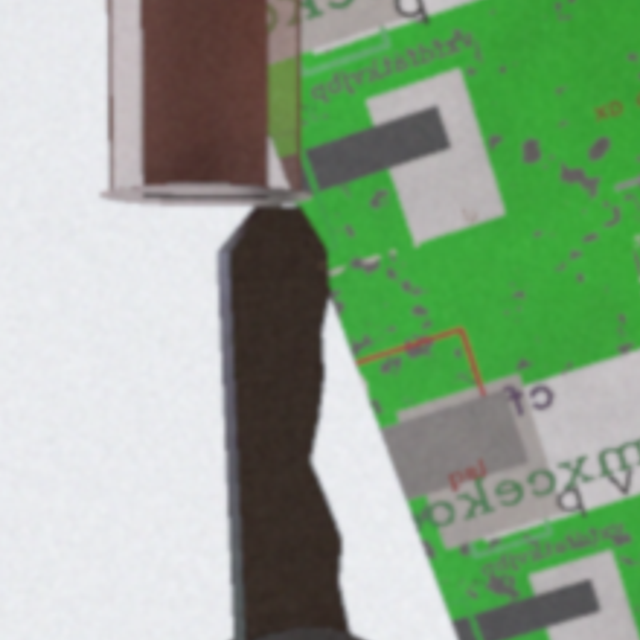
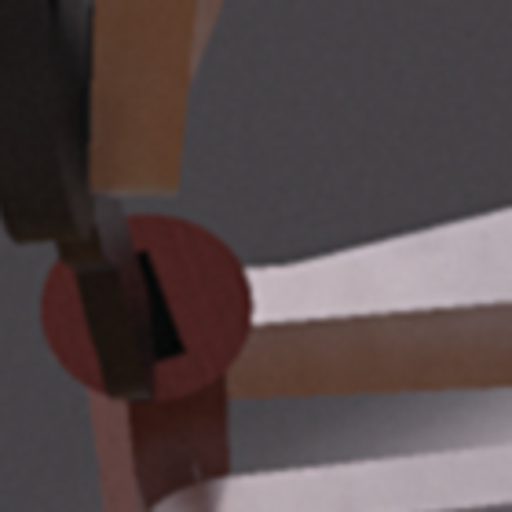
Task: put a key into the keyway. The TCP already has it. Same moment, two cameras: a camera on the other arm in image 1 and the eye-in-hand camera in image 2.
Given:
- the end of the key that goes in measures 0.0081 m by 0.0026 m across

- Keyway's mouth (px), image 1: (205, 195)
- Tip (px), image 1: (277, 205)
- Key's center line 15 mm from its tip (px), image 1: (285, 426)
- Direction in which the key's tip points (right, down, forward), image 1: [-0.03, -0.98, -0.18]
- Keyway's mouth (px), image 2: (146, 307)
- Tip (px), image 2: (135, 376)
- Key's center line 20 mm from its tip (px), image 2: (89, 227)
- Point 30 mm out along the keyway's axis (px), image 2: (122, 25)
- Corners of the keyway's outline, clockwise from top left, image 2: (107, 261), (147, 248), (187, 354), (146, 366)
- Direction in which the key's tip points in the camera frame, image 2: [0.08, 0.24, 0.97]
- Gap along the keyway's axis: 0.3 mm
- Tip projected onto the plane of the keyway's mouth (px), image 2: (135, 378)
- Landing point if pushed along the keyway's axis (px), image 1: (277, 199)
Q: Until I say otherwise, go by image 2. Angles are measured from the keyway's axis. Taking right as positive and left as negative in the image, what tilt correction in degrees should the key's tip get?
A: -5°
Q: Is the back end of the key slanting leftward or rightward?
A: It slants leftward.
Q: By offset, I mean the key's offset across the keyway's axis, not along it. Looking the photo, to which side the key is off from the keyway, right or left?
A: Left
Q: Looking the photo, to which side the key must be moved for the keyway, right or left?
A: Right
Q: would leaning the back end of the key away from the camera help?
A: yes
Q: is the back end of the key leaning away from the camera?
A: no
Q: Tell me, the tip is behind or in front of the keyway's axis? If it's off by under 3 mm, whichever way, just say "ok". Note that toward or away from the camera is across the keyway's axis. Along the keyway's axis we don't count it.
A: In front
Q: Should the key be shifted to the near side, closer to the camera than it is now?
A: No
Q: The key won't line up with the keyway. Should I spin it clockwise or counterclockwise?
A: Spin it 17° counterclockwise.
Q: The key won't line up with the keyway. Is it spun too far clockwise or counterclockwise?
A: It's spun 17° too far clockwise.
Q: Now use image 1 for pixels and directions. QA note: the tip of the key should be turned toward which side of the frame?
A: Right
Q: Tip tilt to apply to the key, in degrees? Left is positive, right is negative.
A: -2°
